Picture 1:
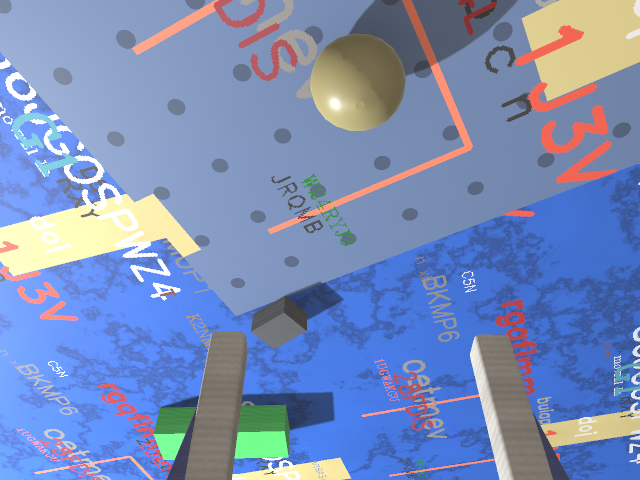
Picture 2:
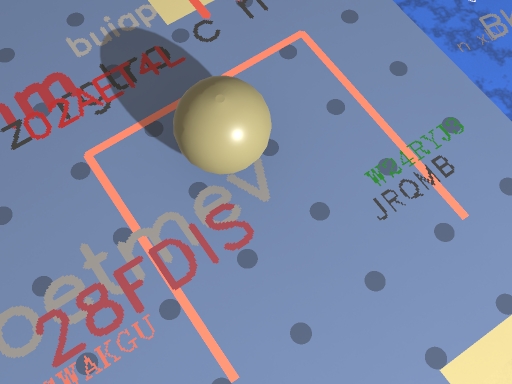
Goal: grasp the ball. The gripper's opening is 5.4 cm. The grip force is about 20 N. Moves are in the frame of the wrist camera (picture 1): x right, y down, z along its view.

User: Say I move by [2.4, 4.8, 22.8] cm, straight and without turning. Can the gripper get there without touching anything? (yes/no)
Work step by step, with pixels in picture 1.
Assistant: Path of the gripper's tip: [359, 343] to [374, 357]
Height above the table: 16.7 cm to 2.2 cm
Nothing is in the way.
Answer: yes
